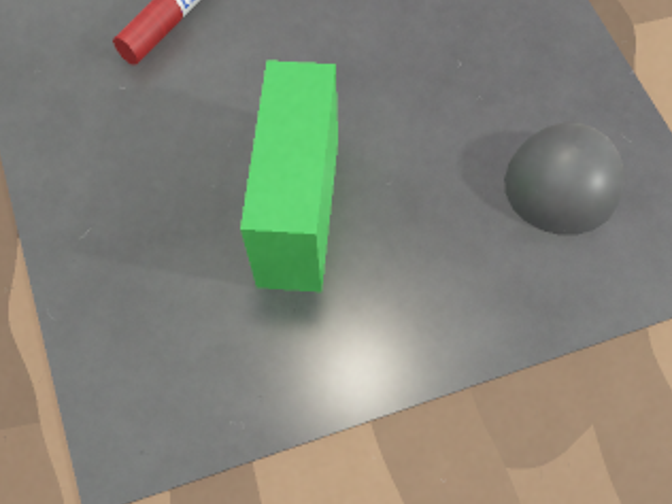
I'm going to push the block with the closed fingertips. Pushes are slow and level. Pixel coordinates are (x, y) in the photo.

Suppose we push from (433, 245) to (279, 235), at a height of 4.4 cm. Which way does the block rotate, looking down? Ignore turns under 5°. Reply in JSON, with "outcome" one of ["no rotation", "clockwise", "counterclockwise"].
{"outcome": "clockwise"}
